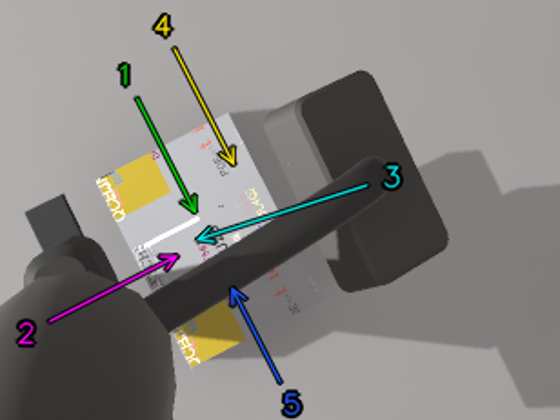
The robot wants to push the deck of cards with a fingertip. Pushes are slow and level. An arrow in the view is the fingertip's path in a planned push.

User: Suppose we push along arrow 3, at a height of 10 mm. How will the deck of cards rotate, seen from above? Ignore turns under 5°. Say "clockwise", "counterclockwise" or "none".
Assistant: none
